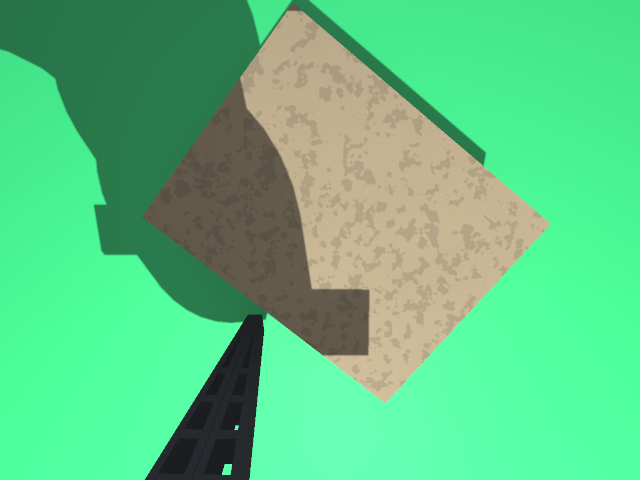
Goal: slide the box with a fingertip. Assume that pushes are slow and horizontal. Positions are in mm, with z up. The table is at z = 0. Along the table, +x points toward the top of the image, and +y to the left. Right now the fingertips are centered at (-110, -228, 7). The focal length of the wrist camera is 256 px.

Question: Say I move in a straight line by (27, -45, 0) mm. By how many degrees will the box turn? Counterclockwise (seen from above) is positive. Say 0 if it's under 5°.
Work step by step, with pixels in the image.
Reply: The push goes from (256, 322) to (353, 266).
In the image, it goes mostly right.
The center of mass is at (339, 218).
The push's line passes below the center of mass.
Pushing right, below the center of mass, turns it counterclockwise.
Answer: 23
